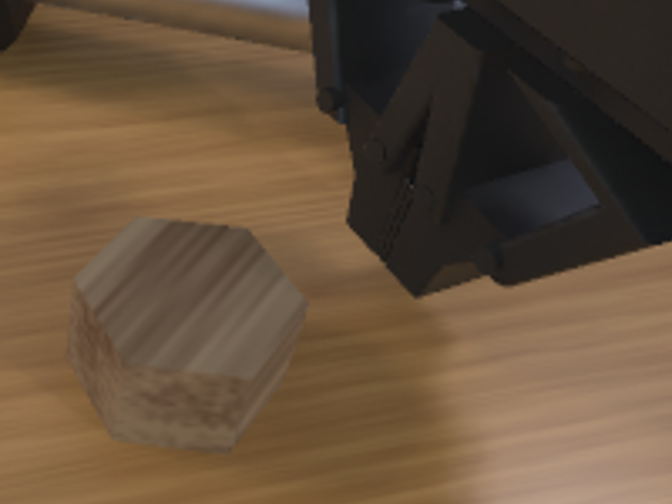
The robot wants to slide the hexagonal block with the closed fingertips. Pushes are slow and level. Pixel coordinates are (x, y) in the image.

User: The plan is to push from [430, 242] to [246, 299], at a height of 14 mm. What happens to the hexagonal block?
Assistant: It slides along with almost no turn.

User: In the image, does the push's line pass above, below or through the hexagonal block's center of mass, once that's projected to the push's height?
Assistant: Through it
